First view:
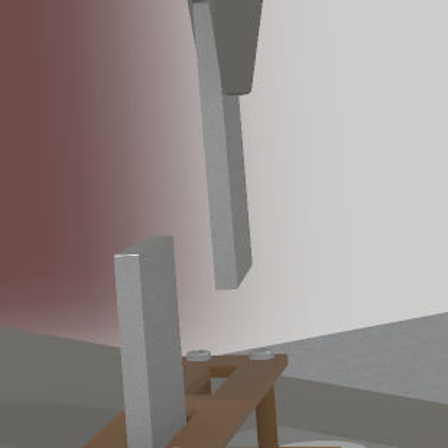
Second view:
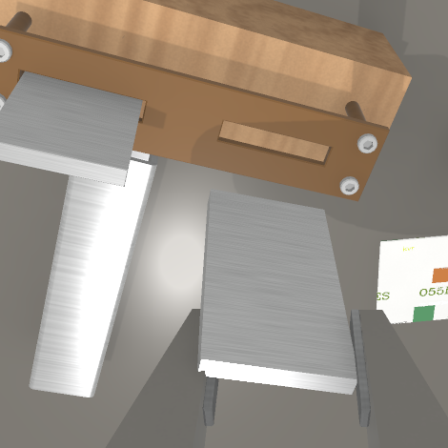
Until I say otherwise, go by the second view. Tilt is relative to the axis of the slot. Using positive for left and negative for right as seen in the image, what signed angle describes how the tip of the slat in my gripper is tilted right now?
-2°

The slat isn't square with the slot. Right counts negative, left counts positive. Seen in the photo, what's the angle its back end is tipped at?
2°

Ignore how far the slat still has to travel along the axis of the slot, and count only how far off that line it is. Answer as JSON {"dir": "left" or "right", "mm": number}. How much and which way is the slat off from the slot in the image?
{"dir": "left", "mm": 5.3}

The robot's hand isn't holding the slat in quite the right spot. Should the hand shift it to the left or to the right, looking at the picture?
It should shift it to the right.

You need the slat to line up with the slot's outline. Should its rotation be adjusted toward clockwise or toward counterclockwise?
It should be adjusted toward clockwise.

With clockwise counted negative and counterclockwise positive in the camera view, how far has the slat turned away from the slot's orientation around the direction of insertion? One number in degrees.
+3°

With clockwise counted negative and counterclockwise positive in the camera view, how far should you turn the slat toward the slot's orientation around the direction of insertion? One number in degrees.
-3°

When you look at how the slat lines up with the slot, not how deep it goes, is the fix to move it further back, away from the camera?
No

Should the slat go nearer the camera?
Yes

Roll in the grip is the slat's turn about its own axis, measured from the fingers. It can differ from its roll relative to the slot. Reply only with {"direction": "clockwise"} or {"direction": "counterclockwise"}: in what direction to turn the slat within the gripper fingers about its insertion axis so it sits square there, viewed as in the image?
{"direction": "counterclockwise"}

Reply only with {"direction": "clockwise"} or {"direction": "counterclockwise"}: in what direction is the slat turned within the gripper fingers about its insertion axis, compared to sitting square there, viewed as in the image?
{"direction": "clockwise"}

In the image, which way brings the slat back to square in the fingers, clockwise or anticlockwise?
anticlockwise
